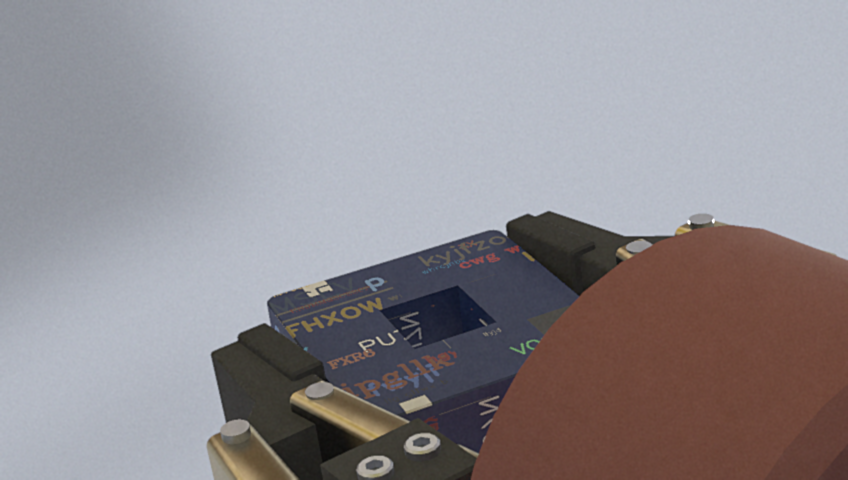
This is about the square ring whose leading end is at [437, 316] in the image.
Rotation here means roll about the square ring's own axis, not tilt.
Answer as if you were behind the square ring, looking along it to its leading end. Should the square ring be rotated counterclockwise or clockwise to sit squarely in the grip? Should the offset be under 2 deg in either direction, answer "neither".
Clockwise
